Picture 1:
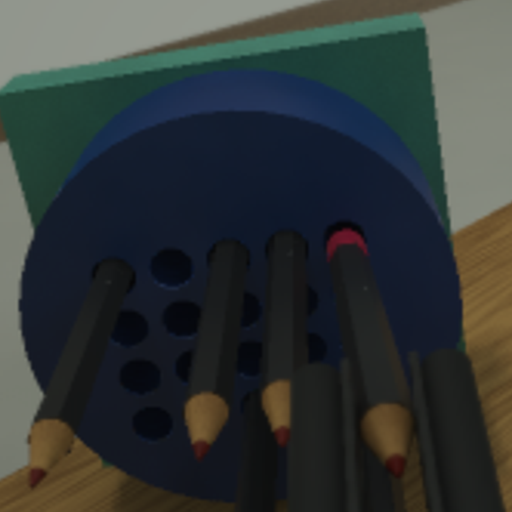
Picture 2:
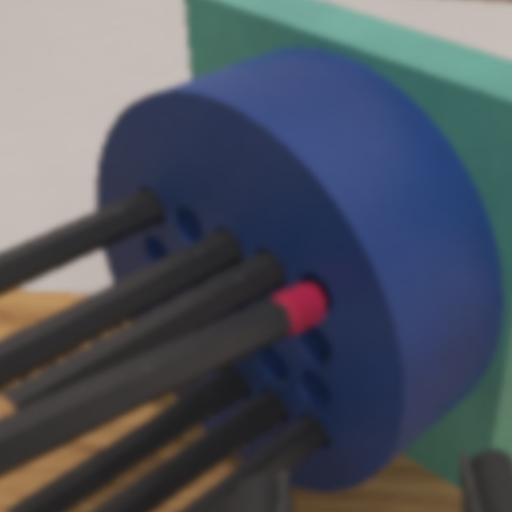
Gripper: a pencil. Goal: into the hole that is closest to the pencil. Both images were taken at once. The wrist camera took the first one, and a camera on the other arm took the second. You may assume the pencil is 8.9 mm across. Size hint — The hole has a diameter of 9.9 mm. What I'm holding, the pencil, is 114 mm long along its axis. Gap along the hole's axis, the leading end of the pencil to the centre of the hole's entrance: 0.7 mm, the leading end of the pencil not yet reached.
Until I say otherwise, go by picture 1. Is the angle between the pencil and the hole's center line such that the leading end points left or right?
left
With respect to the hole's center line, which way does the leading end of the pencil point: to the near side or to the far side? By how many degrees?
far side, 9 degrees
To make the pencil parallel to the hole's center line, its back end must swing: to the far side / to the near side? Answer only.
far side
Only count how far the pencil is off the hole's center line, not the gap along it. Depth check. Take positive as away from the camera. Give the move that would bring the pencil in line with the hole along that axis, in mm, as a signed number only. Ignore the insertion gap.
-1.5
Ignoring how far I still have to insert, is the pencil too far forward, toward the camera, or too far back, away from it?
It's too far back.
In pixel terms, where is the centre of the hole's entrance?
(344, 240)
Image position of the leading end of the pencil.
(346, 247)
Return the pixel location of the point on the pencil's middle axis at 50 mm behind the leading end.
(361, 314)
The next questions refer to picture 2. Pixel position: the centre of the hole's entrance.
(314, 294)
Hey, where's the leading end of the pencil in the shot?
(312, 301)
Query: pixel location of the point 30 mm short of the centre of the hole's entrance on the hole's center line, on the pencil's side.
(209, 358)
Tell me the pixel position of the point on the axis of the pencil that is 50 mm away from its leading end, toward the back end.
(128, 388)
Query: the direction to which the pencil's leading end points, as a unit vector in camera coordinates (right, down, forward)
[0.60, -0.33, 0.73]
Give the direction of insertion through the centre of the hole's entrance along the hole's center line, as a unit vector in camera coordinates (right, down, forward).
[0.64, -0.44, 0.63]
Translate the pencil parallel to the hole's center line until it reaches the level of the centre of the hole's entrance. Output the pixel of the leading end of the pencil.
(315, 300)
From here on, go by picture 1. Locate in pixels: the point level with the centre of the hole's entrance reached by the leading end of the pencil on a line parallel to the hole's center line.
(345, 246)
